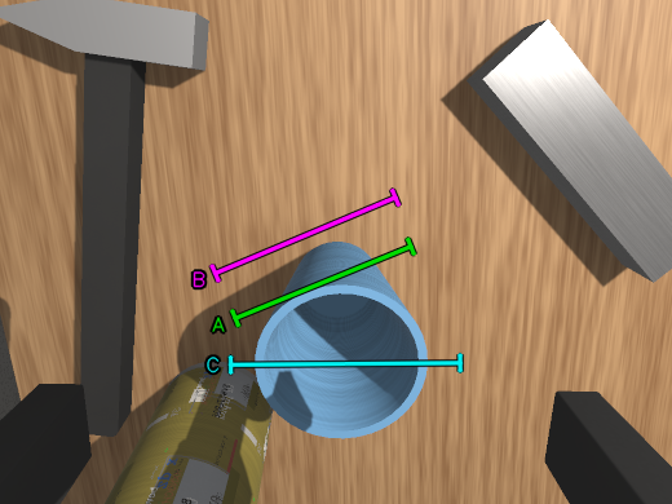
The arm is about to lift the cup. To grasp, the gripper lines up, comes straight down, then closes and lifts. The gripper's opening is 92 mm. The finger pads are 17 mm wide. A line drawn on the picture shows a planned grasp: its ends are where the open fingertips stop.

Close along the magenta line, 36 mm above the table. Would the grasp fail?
Yes
